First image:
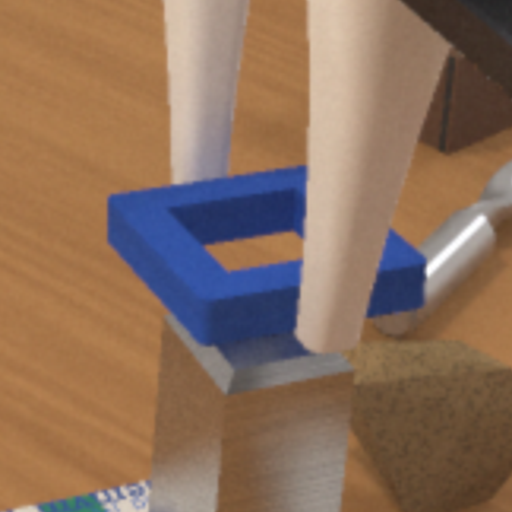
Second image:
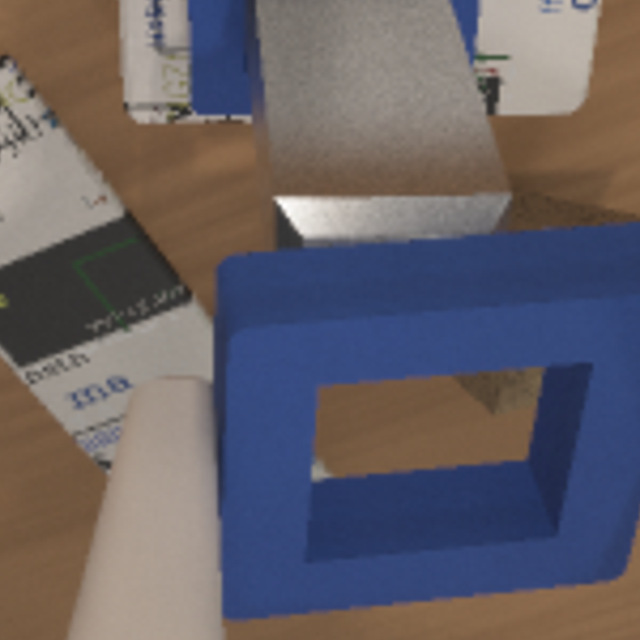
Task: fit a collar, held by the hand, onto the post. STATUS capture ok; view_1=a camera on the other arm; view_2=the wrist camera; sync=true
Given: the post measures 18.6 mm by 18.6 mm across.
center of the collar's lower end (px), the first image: [261, 272]
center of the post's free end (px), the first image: [259, 328]
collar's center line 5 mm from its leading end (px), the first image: [262, 237]
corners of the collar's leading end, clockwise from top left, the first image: [102, 239], [314, 205], [429, 308], [201, 349]
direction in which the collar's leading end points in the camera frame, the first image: [-0.01, 0.97, 0.23]
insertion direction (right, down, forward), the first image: [-0.05, 0.95, 0.31]
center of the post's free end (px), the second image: [392, 301]
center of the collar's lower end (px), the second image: [419, 388]
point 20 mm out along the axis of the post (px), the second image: [440, 551]
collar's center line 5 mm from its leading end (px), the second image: [438, 449]
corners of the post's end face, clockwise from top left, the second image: [303, 237], [490, 233], [475, 361], [299, 364]
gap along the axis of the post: 7.8 mm
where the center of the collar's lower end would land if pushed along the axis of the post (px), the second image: [402, 301]
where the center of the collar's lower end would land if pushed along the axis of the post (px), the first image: [256, 325]

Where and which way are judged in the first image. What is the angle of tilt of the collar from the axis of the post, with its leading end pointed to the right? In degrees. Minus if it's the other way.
+3

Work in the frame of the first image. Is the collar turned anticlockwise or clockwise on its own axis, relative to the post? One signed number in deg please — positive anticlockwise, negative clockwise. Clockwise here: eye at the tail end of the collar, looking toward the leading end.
-2

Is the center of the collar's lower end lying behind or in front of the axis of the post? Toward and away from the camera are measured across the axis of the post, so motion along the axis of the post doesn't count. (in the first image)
behind

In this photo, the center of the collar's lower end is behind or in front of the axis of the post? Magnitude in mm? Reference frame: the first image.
0.7 mm behind

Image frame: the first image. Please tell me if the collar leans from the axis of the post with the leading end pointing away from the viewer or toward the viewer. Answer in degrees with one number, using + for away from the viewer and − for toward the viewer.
-5

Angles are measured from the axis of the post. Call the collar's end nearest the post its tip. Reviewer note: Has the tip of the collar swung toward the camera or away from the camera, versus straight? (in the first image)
The tip has swung 5° toward the camera.

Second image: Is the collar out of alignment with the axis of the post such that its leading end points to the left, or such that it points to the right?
left

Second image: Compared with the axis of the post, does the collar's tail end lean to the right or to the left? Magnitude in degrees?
6 degrees right

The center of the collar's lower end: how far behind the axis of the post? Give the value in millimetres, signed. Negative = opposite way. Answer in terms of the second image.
+0.2

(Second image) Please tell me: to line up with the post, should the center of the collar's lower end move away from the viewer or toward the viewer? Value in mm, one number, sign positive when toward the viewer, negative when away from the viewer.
+0.2
